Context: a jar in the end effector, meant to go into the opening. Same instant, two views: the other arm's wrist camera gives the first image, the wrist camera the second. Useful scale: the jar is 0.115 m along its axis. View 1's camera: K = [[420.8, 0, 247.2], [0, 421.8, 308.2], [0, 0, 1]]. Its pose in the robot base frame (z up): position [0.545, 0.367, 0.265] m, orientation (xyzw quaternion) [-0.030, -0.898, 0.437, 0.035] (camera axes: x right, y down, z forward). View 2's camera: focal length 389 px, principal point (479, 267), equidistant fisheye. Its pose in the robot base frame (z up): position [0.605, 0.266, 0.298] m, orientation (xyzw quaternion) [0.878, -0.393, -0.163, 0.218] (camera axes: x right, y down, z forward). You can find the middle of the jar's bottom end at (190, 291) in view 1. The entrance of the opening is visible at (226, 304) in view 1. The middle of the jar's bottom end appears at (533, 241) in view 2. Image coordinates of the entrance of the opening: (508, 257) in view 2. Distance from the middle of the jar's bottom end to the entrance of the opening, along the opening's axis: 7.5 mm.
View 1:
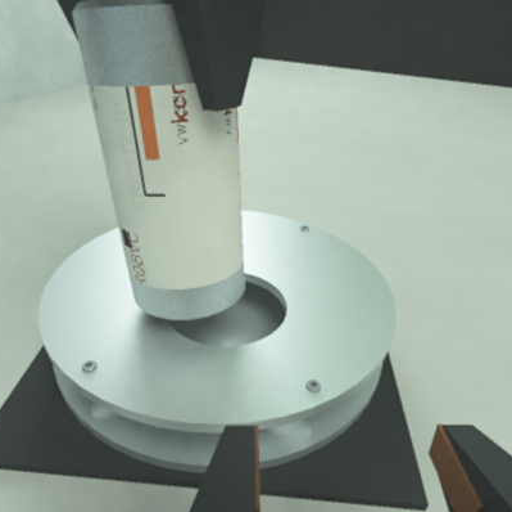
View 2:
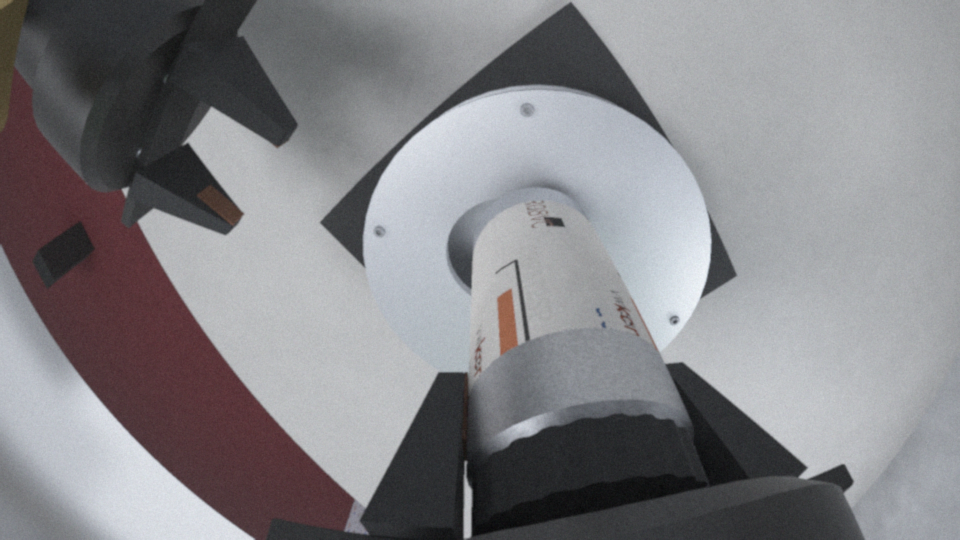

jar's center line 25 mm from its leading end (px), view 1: (183, 238)
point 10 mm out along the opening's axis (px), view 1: (226, 286)
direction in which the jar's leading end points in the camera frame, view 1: [0.03, 0.84, 0.55]
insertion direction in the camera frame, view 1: [-0.04, 0.79, 0.62]
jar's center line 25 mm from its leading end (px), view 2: (541, 274)
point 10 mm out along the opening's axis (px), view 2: (507, 268)
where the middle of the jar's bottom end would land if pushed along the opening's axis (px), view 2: (532, 233)
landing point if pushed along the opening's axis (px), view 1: (191, 305)
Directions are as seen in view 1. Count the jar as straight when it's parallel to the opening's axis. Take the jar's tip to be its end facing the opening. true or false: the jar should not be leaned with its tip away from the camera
false
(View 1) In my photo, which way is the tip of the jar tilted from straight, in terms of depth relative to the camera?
Toward the camera
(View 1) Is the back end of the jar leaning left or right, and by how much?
Left, 4°
